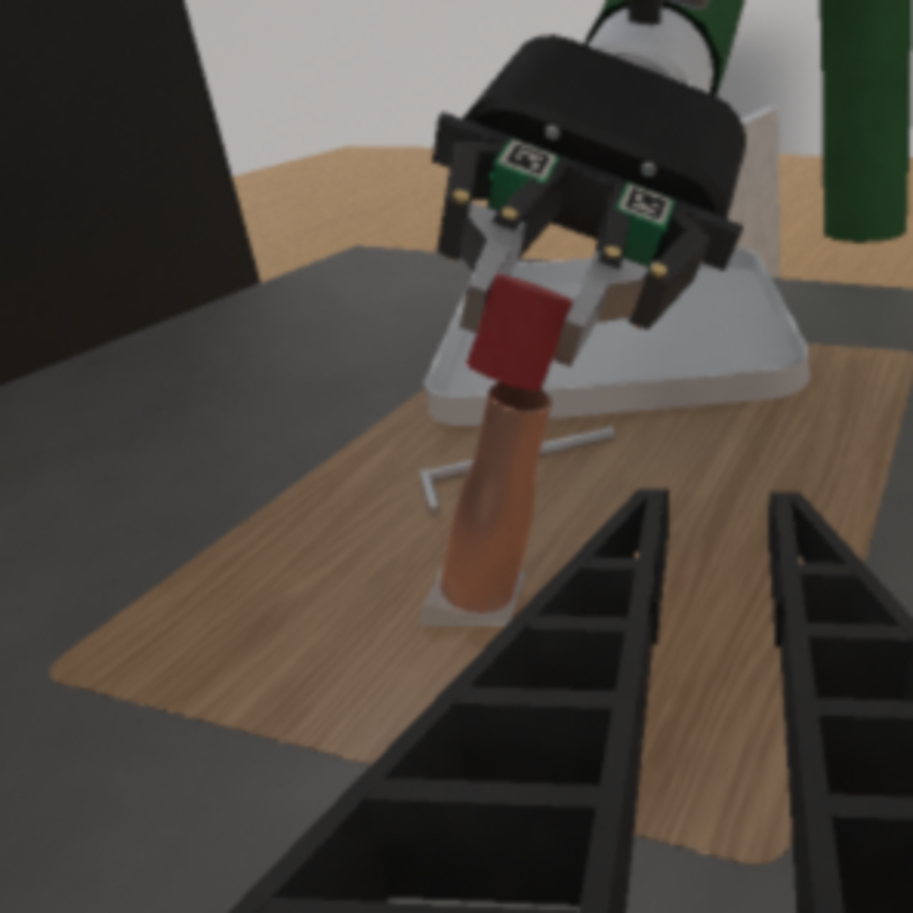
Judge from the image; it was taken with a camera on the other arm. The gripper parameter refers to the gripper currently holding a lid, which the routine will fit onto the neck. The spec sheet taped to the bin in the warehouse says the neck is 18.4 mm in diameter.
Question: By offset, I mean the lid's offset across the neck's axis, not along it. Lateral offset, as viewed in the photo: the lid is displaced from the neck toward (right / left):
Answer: Left
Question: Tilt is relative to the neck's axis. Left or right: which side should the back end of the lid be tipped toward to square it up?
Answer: Left
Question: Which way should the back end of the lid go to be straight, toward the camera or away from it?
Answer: Toward the camera, by 16.5°.
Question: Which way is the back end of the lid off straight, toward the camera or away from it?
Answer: Away from the camera, by 16.5°.
